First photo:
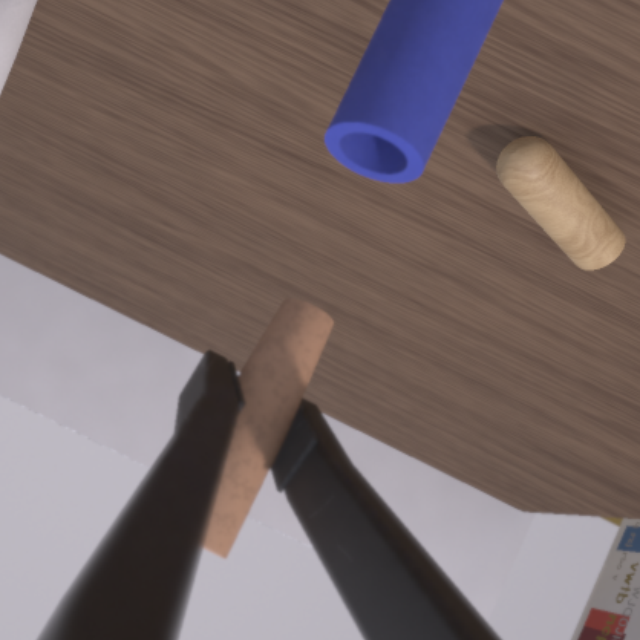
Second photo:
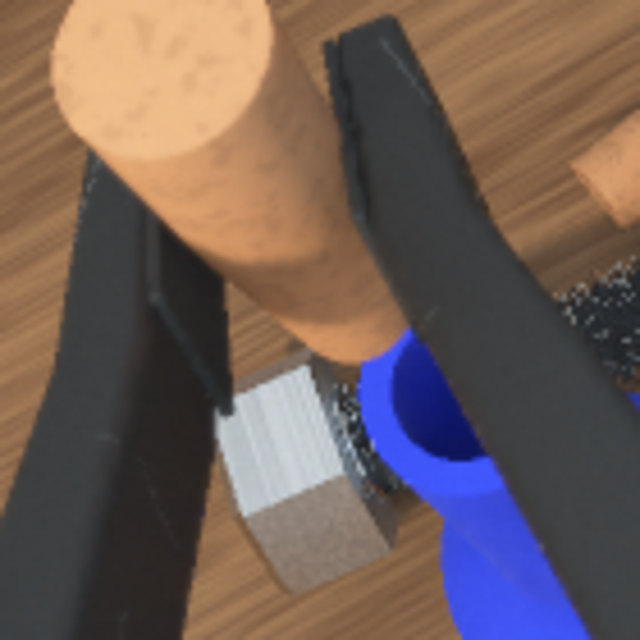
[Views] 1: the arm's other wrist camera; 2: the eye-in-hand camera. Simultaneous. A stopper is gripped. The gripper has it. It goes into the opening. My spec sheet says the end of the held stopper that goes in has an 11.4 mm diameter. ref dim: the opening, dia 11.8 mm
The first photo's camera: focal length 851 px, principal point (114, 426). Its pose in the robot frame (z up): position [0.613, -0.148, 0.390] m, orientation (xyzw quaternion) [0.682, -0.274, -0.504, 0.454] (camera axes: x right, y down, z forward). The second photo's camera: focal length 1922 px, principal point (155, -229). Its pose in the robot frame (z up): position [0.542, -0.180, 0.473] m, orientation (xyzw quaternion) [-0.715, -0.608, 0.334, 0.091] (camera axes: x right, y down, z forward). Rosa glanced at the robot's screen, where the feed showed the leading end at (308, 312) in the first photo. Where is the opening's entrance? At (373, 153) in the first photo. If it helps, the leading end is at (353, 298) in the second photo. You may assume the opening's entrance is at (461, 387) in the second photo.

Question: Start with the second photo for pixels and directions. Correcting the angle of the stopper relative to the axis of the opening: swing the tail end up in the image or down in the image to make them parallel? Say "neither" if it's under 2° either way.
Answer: neither
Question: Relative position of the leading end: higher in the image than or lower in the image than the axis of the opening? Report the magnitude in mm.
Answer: lower, 2.6 mm
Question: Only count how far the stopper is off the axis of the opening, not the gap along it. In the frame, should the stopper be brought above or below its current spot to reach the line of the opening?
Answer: Above
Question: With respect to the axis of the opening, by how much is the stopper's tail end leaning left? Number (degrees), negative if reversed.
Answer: -2.5
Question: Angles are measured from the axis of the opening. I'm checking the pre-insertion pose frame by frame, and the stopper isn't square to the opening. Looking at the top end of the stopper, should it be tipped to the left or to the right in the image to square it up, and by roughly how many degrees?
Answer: To the left, about 2.5°
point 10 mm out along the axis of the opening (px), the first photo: (347, 206)
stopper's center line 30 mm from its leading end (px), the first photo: (223, 478)
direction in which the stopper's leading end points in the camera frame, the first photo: [0.47, -0.88, 0.11]
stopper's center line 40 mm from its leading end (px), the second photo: (165, 56)
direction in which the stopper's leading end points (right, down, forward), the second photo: [0.33, 0.53, 0.78]
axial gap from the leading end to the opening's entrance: 29.7 mm
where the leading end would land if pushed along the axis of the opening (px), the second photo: (460, 420)
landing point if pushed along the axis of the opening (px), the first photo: (384, 151)
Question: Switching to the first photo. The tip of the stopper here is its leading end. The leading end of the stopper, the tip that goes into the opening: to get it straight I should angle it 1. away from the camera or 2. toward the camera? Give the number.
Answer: 2
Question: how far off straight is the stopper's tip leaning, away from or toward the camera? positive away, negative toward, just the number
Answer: +2.1°
